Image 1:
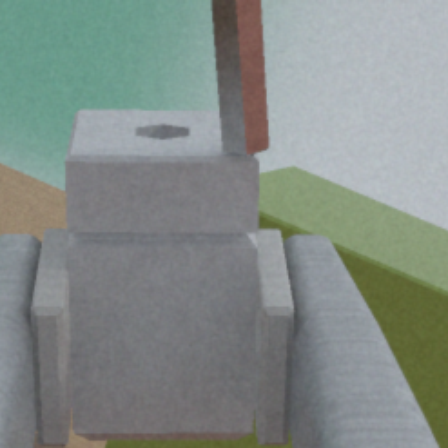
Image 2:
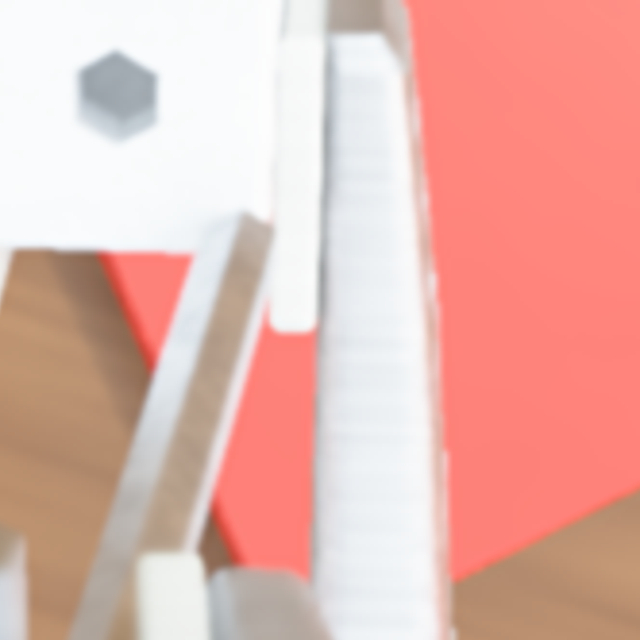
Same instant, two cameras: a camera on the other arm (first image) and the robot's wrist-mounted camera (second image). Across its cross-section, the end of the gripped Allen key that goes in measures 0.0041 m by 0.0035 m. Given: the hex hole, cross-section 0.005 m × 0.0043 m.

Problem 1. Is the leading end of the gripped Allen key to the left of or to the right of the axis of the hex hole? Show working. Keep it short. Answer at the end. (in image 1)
Tip at (245, 146), hex hole at (162, 131)
Gap along the axis ≈ 0.6 mm
Pushed straight in, it lands at (245, 154)
Its miss has a component of 83.2 px to the right
Scale that way ≈ 12.93 px/mm
Offset = 83.2 / 12.93 = 6.4 mm
Answer: Right

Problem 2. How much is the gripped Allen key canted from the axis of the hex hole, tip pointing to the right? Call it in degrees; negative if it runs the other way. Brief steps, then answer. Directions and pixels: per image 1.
Tip at (245, 146)
10 mm back along its center line: (237, 18)
If it were straight, that would be at (248, 10)
The difference has a component of 11.8 px to the left
At about 13.87 px/mm, that's 11.8 / 13.87 = 0.9 mm
Its back end leans asin(0.9 / 10) = 5° that way, so its tip points to the right
Answer: 5

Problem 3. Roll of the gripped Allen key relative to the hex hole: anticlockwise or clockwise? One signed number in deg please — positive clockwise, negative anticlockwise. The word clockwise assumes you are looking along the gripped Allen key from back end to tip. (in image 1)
1

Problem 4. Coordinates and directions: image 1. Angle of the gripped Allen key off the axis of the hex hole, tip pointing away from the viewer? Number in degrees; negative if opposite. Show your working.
If it were straight, the gripped Allen key would be seen about 75° from end-on
It's seen about 65° from end-on
Its back end leans 75 - 65 = 10° toward the viewer, so its tip points away from the viewer
Answer: 10

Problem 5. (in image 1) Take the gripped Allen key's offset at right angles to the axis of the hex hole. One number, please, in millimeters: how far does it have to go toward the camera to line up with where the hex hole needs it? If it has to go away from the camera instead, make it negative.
-6.5 mm

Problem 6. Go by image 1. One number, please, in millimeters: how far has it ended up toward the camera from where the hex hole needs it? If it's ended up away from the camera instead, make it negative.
+6.5 mm

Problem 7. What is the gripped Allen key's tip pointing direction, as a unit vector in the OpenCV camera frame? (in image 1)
[0.06, 0.81, 0.58]

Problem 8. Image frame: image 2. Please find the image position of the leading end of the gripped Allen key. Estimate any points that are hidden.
(242, 241)

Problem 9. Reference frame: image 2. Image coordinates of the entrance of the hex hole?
(116, 98)

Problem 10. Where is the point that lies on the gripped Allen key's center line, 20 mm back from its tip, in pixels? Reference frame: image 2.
(177, 450)

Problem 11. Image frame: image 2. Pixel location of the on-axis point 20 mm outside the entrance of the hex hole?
(76, 220)

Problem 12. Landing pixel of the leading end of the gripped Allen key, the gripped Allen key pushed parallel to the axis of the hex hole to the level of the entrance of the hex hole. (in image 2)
(243, 237)
